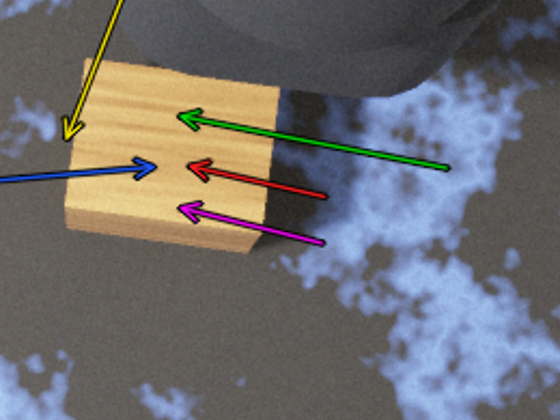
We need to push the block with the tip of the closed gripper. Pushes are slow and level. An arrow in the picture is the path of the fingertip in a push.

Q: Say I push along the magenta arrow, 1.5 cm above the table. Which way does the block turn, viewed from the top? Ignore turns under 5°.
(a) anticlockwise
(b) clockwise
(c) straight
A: b
